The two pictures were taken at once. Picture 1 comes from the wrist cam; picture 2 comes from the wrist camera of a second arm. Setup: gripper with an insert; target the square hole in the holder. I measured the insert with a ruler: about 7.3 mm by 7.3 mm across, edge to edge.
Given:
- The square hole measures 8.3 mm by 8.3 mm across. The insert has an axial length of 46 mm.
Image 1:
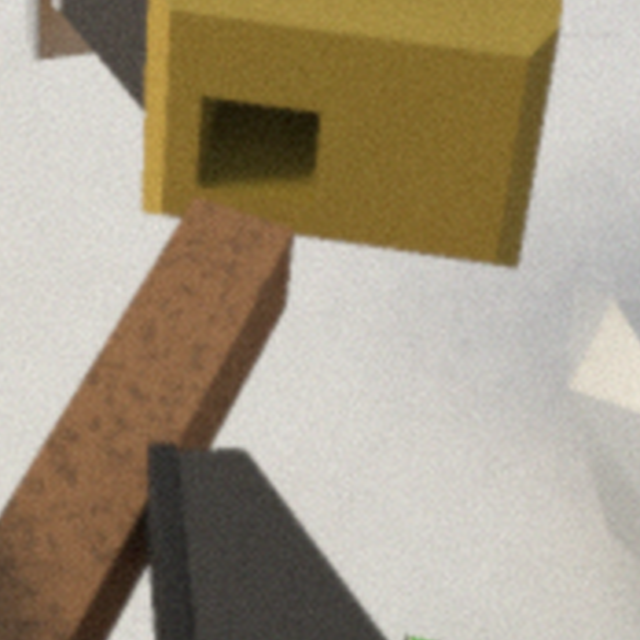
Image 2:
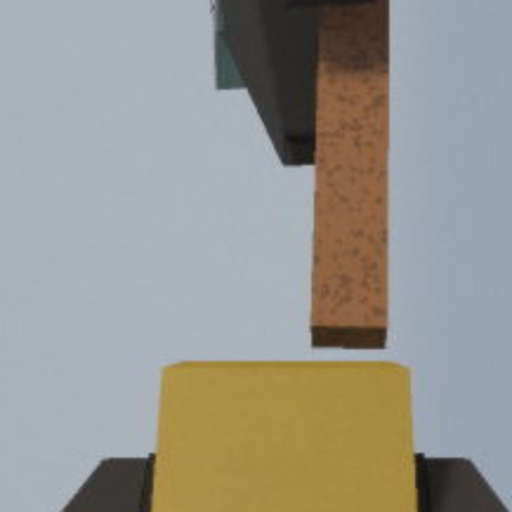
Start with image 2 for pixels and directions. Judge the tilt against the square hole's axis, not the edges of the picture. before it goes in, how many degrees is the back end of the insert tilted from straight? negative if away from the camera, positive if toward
+13°
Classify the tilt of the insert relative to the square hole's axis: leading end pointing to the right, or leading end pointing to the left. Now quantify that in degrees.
2 deg left
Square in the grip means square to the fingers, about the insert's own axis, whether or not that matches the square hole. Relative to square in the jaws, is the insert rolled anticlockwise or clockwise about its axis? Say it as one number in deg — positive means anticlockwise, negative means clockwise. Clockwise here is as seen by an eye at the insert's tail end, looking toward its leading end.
-2
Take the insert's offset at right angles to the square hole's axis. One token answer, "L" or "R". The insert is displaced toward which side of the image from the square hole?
R
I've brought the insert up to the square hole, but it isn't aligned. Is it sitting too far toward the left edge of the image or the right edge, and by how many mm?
The right edge, 3.9 mm
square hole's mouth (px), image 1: (257, 150)
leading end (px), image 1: (241, 251)
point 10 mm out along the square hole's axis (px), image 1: (236, 247)
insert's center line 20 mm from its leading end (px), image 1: (121, 460)
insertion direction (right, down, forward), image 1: [0.21, -0.57, 0.79]
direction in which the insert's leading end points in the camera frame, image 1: [0.43, -0.55, 0.72]
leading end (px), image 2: (348, 337)
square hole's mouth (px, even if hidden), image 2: (307, 394)
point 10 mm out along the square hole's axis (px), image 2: (308, 303)
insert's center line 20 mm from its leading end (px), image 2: (352, 149)
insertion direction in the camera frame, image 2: [0.00, 0.80, -0.60]
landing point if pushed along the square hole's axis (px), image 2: (349, 394)
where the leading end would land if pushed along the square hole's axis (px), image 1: (253, 193)
